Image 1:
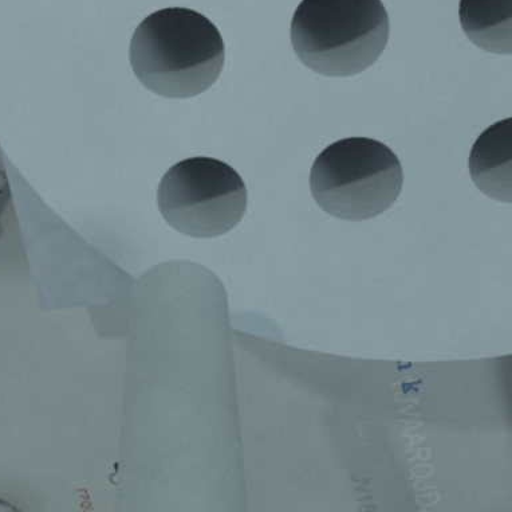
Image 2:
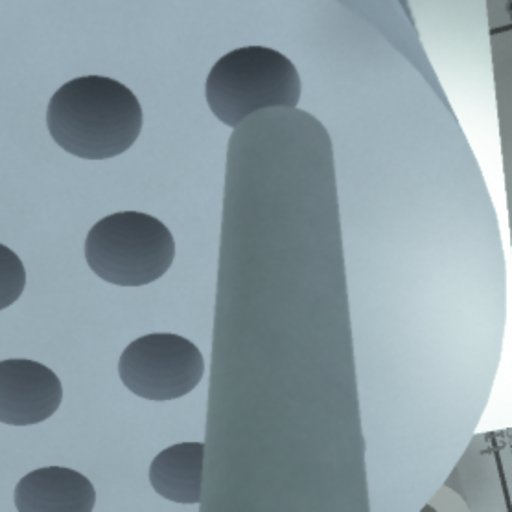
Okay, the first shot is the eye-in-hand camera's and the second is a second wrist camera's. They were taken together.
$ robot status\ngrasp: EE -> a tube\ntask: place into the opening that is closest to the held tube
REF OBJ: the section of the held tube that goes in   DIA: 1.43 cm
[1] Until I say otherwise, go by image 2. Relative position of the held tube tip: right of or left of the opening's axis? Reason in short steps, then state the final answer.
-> Leading end at [279, 148], opening at [253, 89]
Gap along the axis ≈ 25.2 mm
Pushed straight in, it lands at [267, 66]
Its miss has a component of 17.3 px right
Scale that way ≈ 6.29 px/mm
Offset = 17.3 / 6.29 = 2.8 mm
Answer: Right
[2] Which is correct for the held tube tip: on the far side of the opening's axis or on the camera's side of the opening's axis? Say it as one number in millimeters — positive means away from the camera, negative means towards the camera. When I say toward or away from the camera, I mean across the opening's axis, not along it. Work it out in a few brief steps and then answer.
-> Image 2: leading end at [279, 148], opening at [253, 89]
Image 1: leading end at [178, 299], opening at [201, 198]
Let g be the gap along the axis, d the offset away from image 2's camera, and s the offset to the right in image 2
s ≈ 2.7 mm
In image 2 it looks 8.3 mm out along the axis: 0.46 g + 0.89 d - 0.02 s = 8.3
In image 1 it looks 15.0 mm out along the axis: 0.45 g - 0.88 d + 0.16 s = 15.0
Solving: g = 25.2 mm, d = -3.7 mm
Answer: -3.7
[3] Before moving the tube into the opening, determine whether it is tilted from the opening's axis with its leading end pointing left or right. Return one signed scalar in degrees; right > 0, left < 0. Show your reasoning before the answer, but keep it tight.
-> Leading end at [279, 148]
50 mm back along its center line: [283, 432]
If it were straight, that would be at [321, 429]
The difference has a component of 38.1 px left
At about 10.95 px/mm, that's 38.1 / 10.95 = 3.5 mm
Its tail end leans asin(3.5 / 50) = 4° that way, so its leading end points right
Answer: 4
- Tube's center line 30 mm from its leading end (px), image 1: [180, 436]
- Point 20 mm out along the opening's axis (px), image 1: [196, 257]
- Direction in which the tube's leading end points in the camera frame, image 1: [0.01, -0.37, 0.93]
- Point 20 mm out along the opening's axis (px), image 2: [260, 154]
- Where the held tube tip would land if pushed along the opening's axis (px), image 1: [188, 218]
